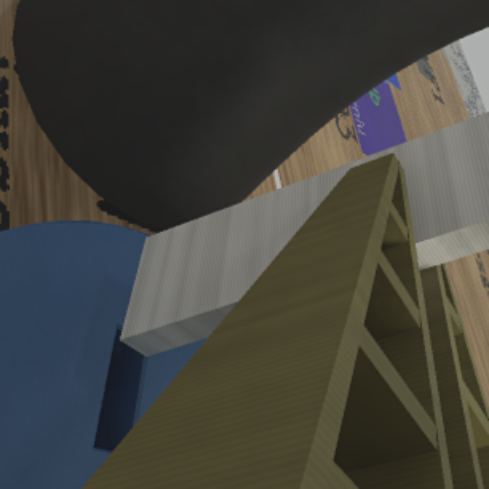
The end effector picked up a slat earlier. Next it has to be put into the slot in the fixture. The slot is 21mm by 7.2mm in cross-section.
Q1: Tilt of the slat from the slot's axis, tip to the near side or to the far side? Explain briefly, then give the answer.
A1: Tip at (145, 294)
50 mm back along its center line: (408, 204)
If it were straight, that would be at (388, 182)
The difference has a component of 12.9 px to the far side
At about 2.34 px/mm, that's 12.9 / 2.34 = 5.5 mm
Its back end leans asin(5.5 / 50) = 6° that way, so its tip points to the near side
Final answer: near side
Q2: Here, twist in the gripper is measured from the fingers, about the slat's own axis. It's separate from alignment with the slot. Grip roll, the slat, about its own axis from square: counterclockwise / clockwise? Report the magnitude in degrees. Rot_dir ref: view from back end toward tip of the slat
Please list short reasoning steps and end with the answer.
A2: Across its tip, its midline runs from (132, 348) to (156, 247)
Square in the fingers, that would run from (124, 342) to (163, 253)
So it's rolled about 11° counterclockwise
Final answer: counterclockwise, 11°
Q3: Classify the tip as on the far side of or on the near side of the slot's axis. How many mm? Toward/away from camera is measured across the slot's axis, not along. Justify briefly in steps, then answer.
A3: Tip at (145, 294), slot at (124, 388)
Gap along the axis ≈ 13.4 mm
Pushed straight in, it lands at (92, 319)
Its miss has a component of 7.9 px to the near side
Scale that way ≈ 4.66 px/mm
Offset = 7.9 / 4.66 = 1.7 mm
Final answer: near side, 1.7 mm
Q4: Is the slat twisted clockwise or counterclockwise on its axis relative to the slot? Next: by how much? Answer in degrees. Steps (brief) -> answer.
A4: Across its tip, its midline runs from (132, 348) to (156, 247)
Matched to the slot, that would run from (135, 350) to (153, 244)
So it's rolled about 5° clockwise
Final answer: clockwise, 5°
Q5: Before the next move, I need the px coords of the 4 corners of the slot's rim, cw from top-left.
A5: (118, 327), (148, 339), (130, 454), (95, 446)
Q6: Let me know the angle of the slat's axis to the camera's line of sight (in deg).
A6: 52°
